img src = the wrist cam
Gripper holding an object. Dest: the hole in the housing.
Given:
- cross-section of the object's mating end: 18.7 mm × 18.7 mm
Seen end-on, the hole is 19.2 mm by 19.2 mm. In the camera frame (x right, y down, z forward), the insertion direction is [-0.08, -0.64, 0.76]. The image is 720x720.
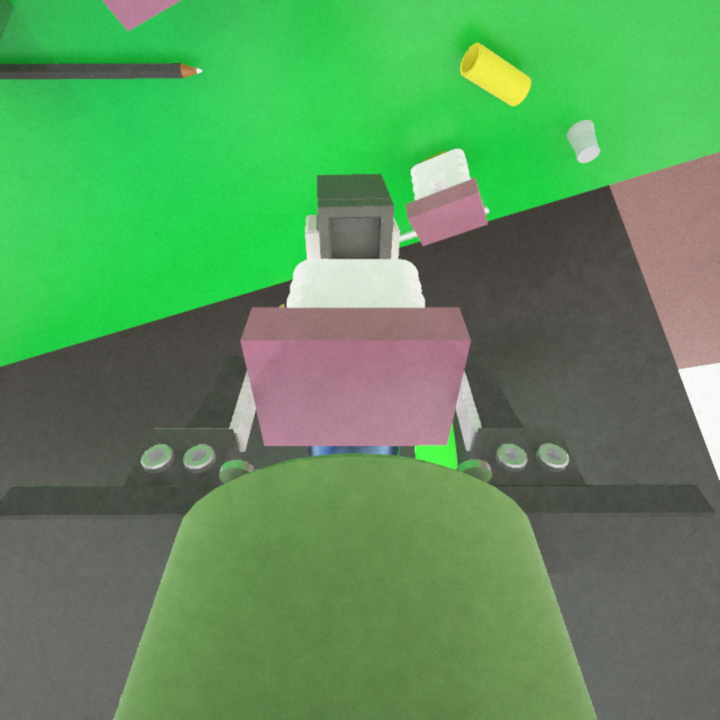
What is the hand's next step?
Swing the object's tail end 4° to the right, pivoting on its tip. Move the object 2 mm to the right and 3 mm toward the viewer. Then slide it straight in.
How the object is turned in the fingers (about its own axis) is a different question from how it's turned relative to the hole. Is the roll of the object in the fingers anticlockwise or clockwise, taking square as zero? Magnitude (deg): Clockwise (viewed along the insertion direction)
0°
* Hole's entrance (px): (356, 243)
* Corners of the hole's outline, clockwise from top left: (330, 220), (381, 218), (379, 264), (332, 266)
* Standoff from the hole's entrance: 24 mm
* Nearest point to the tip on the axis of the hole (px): (361, 273)
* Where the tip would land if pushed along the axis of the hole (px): (351, 252)
